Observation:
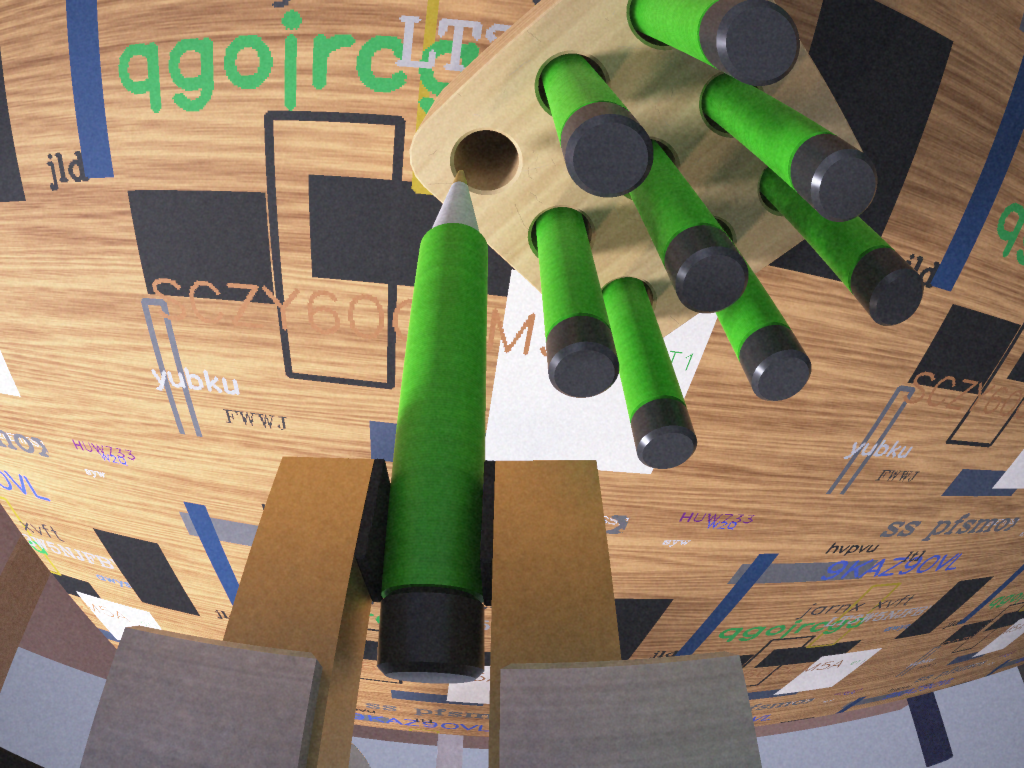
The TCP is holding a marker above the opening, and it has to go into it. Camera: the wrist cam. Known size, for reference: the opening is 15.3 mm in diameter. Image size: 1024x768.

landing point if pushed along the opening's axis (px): (464, 157)
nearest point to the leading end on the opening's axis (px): (484, 177)

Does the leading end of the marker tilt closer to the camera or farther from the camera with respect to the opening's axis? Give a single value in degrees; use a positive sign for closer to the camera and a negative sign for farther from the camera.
13

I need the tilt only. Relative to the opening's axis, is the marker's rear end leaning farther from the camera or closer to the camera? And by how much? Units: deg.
13° farther
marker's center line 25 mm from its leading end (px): (454, 245)
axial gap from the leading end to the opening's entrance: 11 mm
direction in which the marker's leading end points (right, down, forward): [-0.02, -0.80, 0.59]
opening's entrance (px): (486, 161)
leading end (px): (461, 172)

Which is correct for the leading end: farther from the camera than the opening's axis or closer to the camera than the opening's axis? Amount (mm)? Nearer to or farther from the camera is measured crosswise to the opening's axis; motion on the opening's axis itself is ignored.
0 mm

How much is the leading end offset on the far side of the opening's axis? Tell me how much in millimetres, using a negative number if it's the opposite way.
0

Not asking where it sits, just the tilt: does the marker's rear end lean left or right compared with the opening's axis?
right

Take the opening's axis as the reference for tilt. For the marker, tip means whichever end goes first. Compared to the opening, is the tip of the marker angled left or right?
Left.
